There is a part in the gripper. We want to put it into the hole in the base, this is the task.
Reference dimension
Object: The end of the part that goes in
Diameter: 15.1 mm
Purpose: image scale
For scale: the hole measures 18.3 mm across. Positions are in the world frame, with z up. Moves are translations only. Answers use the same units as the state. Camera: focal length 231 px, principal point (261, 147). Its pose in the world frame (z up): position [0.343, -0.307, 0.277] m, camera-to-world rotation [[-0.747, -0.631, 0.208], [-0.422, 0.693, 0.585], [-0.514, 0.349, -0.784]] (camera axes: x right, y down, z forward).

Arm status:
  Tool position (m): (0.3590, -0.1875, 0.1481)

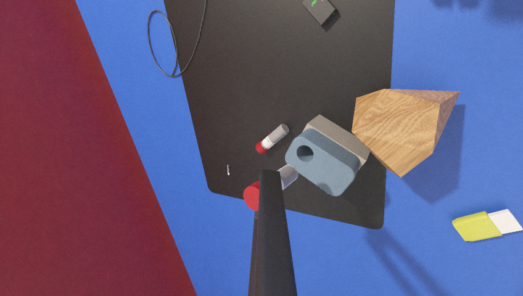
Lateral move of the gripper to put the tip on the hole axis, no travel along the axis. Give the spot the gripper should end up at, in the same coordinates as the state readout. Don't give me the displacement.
(0.3618, -0.1868, 0.1481)
